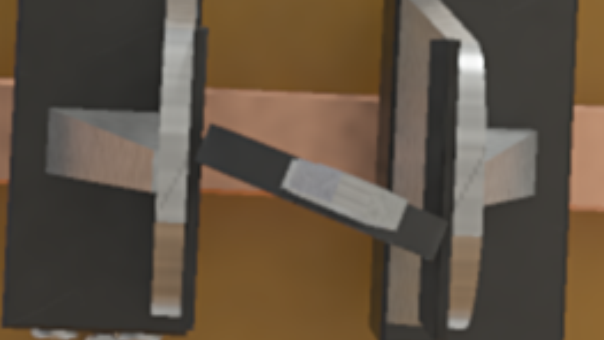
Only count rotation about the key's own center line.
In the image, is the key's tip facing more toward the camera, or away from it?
Toward

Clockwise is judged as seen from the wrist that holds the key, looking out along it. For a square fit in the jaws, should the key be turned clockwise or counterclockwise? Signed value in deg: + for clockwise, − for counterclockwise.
20

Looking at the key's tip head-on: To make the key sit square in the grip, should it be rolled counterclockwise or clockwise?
Counterclockwise
